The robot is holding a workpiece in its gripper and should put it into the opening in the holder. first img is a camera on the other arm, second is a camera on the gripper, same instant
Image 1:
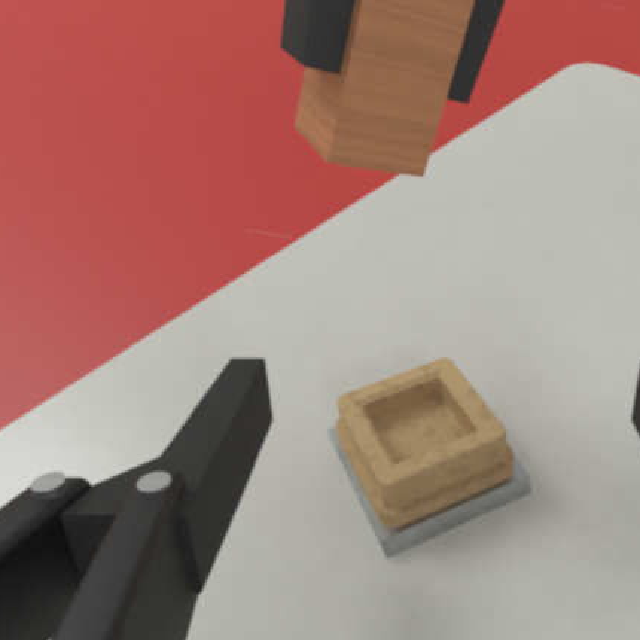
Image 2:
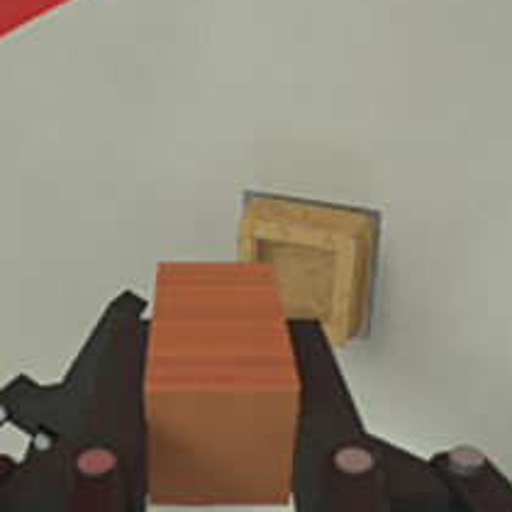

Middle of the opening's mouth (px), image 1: [418, 414]
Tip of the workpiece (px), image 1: [357, 152]
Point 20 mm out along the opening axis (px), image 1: [411, 355]
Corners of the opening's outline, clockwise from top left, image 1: [361, 402], [438, 373], [478, 426], [395, 461]
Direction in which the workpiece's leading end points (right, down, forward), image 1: [-0.29, 0.83, 0.49]
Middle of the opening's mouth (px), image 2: [292, 284]
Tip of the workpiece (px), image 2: [214, 312]
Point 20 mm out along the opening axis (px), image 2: [269, 315]
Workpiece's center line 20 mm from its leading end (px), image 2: [216, 363]
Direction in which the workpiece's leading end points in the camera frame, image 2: [0.00, -0.46, 0.89]
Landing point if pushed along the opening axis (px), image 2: [300, 214]
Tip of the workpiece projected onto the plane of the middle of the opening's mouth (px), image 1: [390, 365]
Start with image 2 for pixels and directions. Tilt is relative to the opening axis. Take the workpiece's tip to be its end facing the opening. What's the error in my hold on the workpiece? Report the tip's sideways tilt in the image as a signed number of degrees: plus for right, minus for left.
-23°
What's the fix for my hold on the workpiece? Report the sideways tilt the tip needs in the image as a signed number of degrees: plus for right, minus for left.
23°
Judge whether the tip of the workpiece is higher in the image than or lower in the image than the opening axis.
Higher
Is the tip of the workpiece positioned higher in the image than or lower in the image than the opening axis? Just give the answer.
Higher
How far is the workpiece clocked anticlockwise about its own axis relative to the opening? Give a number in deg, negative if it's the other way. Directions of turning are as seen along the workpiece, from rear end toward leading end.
+1
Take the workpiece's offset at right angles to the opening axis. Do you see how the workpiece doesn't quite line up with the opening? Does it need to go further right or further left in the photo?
It needs to go further left.
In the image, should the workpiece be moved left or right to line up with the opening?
Left
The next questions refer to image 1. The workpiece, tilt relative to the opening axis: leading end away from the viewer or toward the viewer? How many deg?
8° toward
